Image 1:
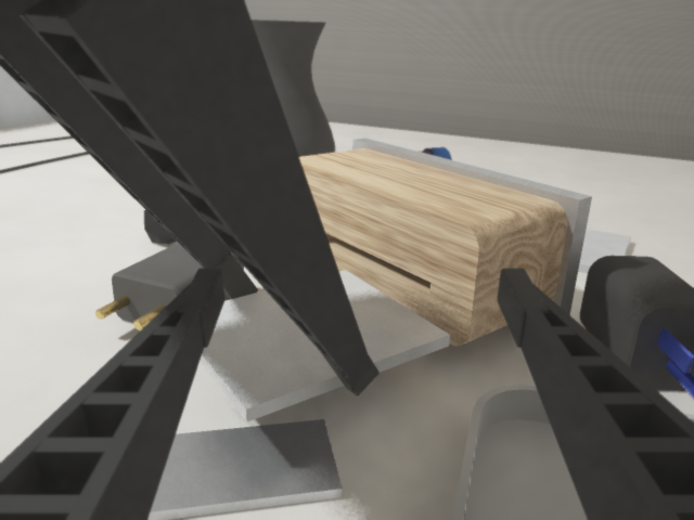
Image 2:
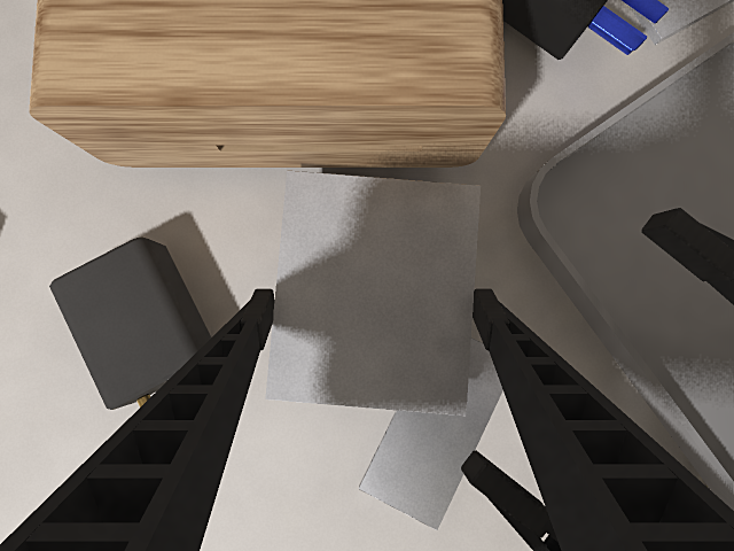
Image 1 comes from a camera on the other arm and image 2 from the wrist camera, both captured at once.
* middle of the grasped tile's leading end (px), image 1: (392, 303)
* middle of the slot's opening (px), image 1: (373, 260)
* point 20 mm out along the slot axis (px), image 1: (333, 272)
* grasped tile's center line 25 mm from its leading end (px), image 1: (336, 321)
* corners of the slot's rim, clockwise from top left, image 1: (325, 232), (430, 282), (429, 294), (325, 243)
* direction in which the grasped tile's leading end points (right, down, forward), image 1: [0.83, -0.21, 0.51]
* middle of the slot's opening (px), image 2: (320, 148)
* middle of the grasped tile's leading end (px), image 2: (383, 179)
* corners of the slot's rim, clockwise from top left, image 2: (215, 145), (423, 145), (421, 151), (220, 151)
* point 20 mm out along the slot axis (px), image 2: (319, 210)
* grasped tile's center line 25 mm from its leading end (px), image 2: (377, 254)
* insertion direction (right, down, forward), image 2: [0.00, -1.00, 0.10]
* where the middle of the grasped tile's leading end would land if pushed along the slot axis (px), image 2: (383, 158)
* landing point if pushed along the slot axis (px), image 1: (406, 299)

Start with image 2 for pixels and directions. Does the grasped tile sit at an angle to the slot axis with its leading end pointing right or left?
right

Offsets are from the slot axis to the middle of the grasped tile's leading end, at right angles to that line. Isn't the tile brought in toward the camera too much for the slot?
No

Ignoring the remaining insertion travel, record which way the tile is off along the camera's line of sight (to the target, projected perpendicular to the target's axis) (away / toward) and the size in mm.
Away, 8.4 mm

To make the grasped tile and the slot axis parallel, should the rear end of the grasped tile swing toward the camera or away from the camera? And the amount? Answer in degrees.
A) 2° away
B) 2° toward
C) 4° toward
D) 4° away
B

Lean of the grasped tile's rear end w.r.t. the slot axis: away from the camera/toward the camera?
away

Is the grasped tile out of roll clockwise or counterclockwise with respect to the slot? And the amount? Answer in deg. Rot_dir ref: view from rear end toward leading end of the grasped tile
0°
